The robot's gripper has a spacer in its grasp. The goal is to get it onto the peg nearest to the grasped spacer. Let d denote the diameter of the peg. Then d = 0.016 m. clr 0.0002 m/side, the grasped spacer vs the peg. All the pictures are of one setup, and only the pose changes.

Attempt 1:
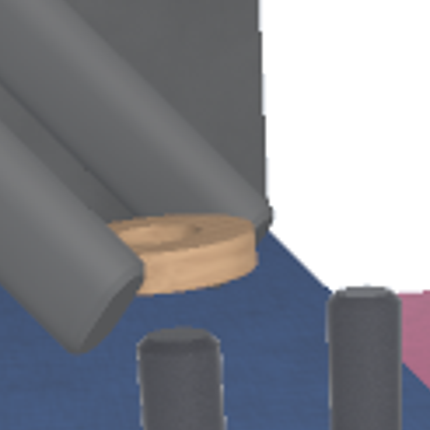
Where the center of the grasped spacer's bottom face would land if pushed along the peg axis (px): (166, 337)

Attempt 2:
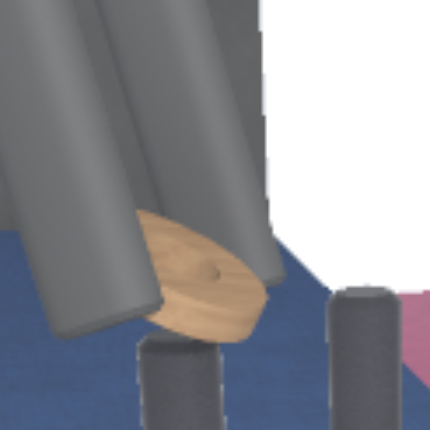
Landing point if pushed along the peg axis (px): (167, 336)

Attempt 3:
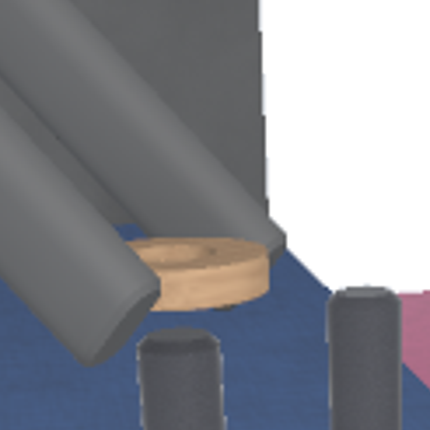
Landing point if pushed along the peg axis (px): (177, 334)

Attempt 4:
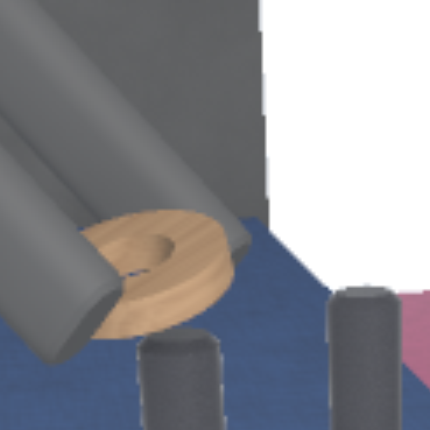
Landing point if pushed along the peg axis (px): (144, 336)

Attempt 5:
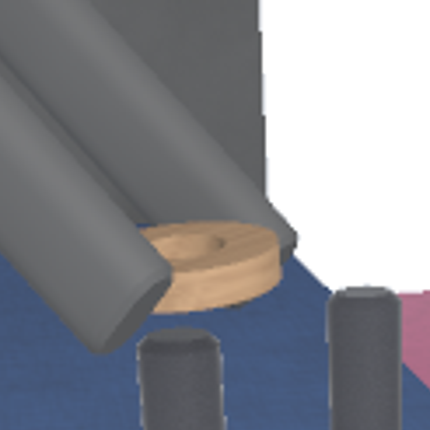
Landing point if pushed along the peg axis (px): (189, 335)
